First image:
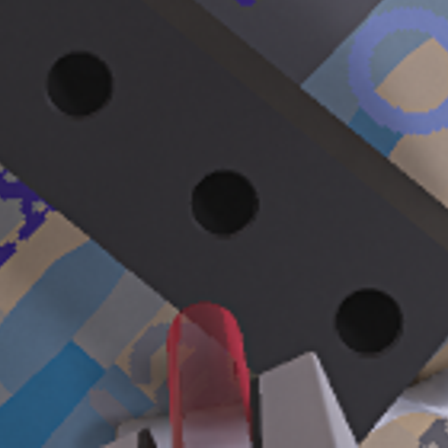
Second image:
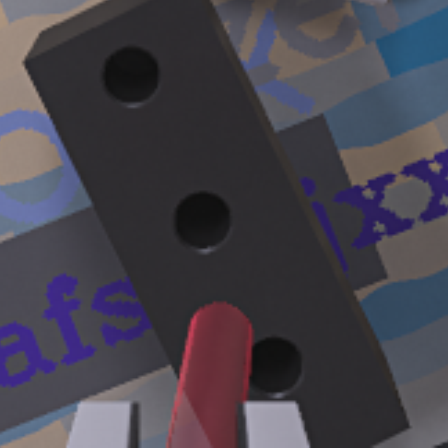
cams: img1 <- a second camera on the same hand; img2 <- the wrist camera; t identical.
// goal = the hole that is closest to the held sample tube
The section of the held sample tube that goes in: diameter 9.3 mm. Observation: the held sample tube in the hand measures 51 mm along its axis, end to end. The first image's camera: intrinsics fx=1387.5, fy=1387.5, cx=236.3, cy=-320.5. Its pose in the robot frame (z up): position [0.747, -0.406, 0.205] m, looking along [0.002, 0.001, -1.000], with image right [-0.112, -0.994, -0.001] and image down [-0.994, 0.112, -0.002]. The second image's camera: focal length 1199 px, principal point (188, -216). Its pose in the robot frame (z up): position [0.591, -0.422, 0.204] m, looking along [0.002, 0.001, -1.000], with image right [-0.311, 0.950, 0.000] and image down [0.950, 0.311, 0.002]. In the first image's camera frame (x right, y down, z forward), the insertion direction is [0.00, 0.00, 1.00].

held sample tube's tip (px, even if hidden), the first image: (203, 338)
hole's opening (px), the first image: (223, 204)
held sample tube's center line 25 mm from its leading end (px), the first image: (213, 423)
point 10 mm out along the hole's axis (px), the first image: (222, 229)
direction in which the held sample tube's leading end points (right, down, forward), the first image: [-0.07, 0.10, 0.99]
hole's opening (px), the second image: (203, 222)
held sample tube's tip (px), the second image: (221, 330)
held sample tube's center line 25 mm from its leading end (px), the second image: (206, 434)
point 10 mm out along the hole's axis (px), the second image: (203, 243)
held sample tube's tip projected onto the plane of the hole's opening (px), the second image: (214, 222)
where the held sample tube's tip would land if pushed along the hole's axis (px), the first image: (210, 209)
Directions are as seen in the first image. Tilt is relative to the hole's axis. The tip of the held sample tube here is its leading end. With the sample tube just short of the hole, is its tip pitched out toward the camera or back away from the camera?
Back away from the camera
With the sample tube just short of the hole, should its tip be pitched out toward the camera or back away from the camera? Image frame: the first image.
Out toward the camera
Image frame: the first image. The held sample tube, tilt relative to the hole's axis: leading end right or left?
left
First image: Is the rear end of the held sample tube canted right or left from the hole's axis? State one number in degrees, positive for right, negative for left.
3.6
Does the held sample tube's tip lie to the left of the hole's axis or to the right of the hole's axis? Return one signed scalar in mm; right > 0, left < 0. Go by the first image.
-2
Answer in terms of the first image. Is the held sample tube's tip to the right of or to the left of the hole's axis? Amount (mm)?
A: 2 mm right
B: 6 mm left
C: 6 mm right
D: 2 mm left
D
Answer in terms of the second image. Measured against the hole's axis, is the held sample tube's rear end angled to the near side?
no
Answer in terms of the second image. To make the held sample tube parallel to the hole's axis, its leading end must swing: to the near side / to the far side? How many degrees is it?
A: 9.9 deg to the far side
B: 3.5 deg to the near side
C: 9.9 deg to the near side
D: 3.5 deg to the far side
D
